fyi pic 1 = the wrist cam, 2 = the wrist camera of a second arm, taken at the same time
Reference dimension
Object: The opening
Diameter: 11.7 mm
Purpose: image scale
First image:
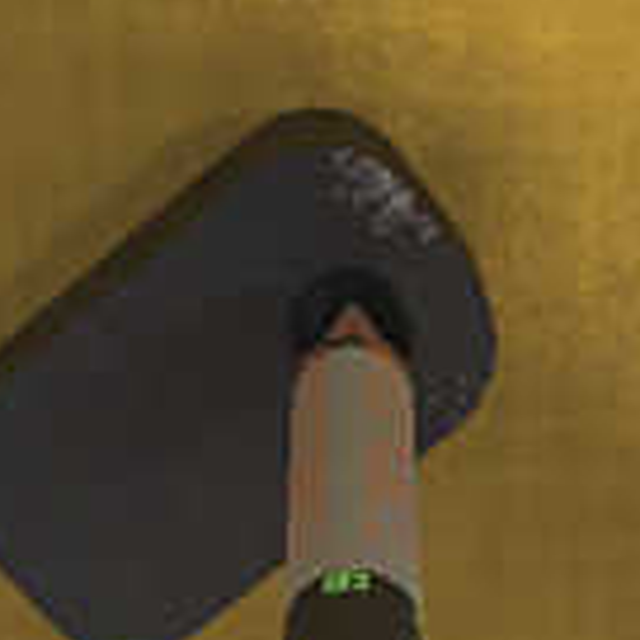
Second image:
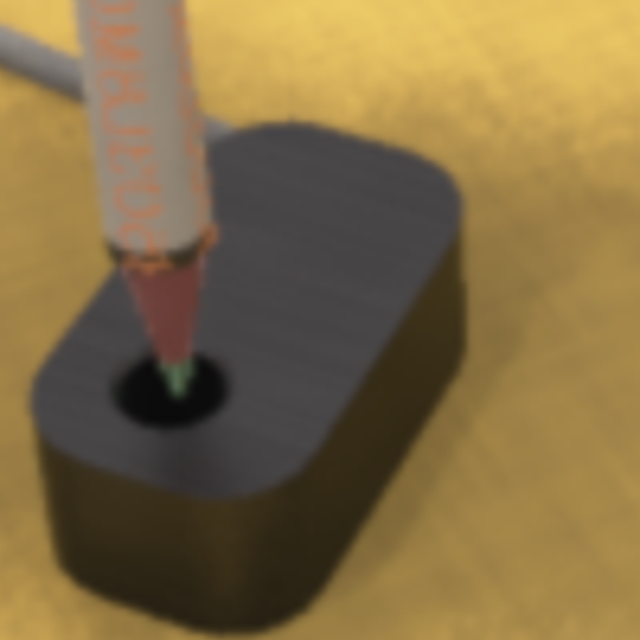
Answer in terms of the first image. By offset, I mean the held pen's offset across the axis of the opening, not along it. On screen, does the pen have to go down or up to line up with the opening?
Down
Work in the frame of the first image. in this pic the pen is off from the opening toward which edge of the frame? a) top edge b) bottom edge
a
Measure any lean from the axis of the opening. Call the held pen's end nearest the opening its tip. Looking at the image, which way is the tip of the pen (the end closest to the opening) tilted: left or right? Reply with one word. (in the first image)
right
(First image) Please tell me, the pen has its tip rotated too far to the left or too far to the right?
Too far to the right.
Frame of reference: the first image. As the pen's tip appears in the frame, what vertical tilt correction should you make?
Tip tilted down
